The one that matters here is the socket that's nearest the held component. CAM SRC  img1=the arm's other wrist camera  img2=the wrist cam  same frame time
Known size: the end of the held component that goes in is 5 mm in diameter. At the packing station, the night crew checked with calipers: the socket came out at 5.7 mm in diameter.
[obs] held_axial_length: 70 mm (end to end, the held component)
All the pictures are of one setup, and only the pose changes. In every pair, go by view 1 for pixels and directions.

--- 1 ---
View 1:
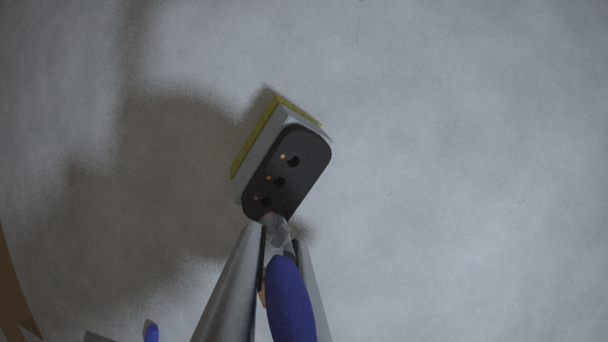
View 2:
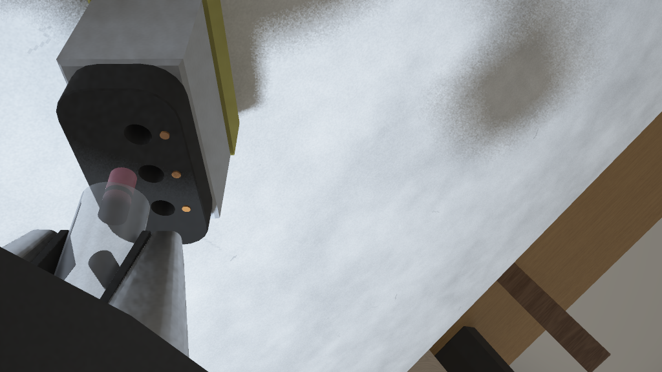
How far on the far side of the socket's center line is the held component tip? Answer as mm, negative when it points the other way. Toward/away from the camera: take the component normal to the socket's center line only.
0

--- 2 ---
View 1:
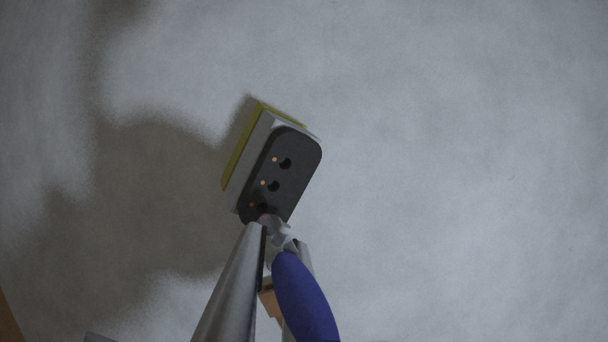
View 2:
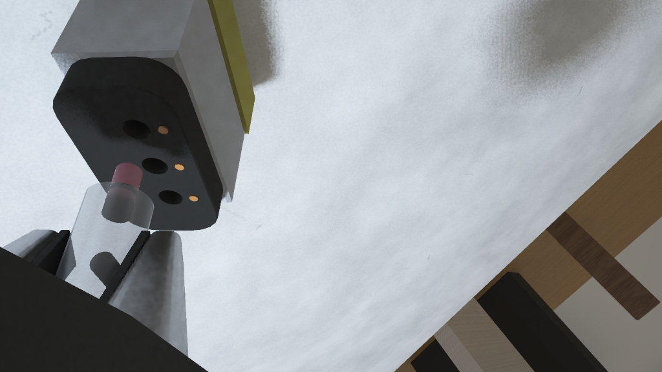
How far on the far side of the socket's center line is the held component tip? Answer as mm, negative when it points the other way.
-1
